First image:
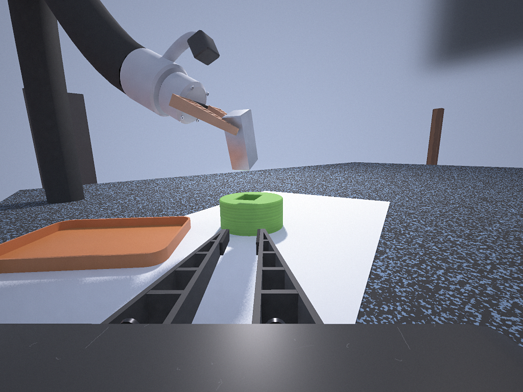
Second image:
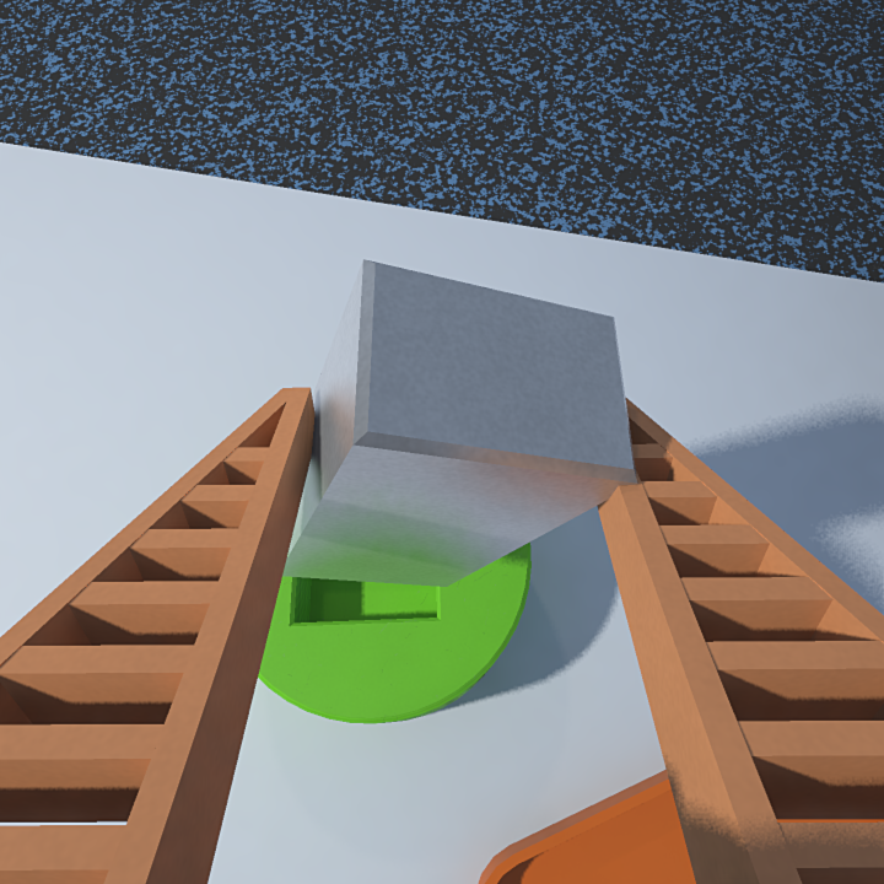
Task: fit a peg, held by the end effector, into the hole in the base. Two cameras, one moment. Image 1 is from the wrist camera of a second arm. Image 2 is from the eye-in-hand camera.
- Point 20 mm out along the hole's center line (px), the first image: [248, 182]

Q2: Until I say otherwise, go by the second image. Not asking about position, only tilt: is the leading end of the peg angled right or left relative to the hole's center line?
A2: Left

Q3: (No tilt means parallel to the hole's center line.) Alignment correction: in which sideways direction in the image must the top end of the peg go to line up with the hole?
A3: Left
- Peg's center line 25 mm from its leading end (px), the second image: [400, 486]
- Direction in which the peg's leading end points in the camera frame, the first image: [0.12, 0.85, 0.51]
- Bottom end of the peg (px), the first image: [245, 165]
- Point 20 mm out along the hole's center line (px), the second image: [356, 550]
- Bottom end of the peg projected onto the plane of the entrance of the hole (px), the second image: [386, 570]
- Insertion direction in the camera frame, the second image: [0.01, 0.40, 0.92]

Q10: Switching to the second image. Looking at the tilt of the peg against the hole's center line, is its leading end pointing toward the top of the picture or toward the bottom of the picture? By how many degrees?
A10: 0.6° down

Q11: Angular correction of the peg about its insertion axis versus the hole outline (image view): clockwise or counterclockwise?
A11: counterclockwise

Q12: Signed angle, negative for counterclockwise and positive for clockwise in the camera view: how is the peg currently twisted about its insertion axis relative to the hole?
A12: 1.8°
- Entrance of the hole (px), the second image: [365, 568]
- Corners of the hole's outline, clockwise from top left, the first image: [234, 199], [244, 194], [262, 194], [253, 200]
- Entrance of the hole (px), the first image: [248, 196]
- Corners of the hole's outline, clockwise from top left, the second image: [298, 522], [434, 517], [437, 617], [293, 622]
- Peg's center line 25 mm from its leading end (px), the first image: [242, 147]
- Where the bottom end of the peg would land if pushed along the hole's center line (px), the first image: [246, 197]
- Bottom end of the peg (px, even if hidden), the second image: [366, 525]
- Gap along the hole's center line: 45 mm
